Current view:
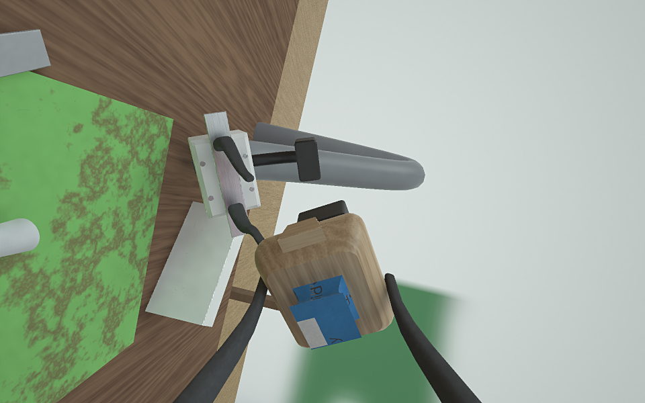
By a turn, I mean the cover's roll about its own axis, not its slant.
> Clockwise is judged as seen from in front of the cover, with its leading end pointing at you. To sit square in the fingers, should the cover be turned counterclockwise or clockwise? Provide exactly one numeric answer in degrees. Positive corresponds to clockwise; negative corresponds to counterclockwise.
-19
